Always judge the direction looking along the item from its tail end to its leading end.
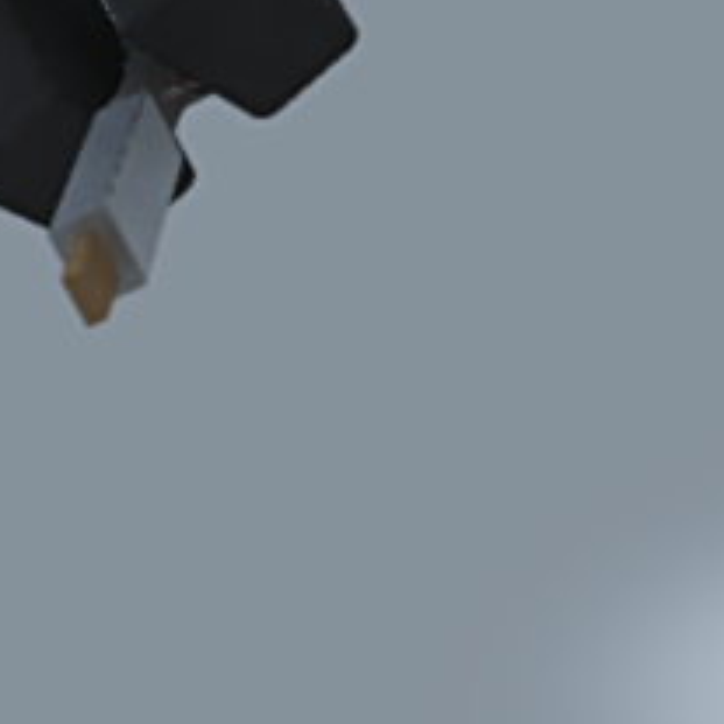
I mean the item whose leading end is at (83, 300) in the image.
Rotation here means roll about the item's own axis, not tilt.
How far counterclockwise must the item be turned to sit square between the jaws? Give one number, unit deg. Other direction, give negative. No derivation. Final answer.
-15.6
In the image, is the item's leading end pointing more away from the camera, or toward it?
toward
